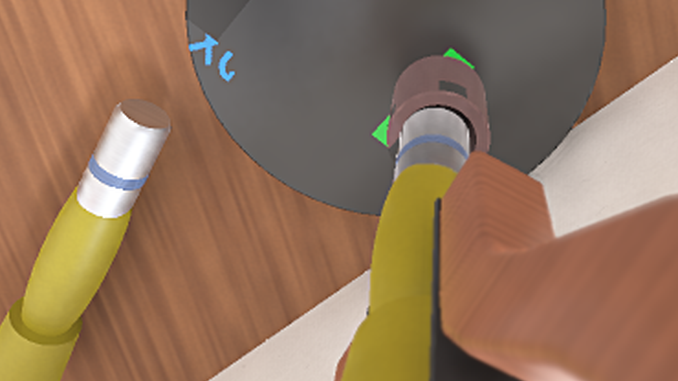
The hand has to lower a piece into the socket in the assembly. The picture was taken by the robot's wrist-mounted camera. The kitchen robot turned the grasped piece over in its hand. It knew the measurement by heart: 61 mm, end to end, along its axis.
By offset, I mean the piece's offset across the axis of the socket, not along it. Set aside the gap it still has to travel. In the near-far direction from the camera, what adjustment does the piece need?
Move it farther from the camera.
